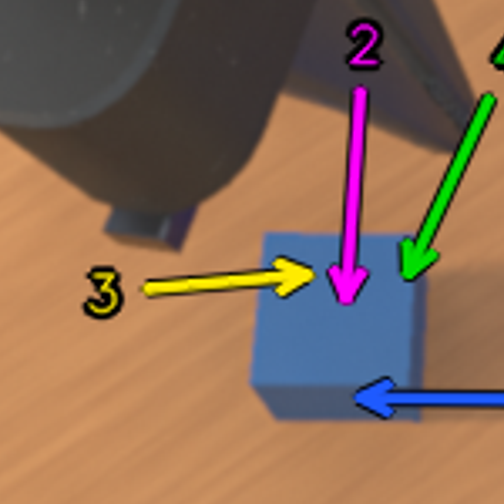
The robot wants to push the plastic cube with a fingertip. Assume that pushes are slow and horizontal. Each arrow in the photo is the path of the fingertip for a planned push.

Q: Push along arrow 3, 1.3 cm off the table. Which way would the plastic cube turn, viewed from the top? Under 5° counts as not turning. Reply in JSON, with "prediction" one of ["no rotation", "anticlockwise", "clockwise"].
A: {"prediction": "clockwise"}

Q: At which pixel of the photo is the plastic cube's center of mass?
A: [344, 329]

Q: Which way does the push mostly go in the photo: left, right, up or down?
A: right

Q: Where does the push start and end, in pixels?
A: From [148, 288] to [306, 274]
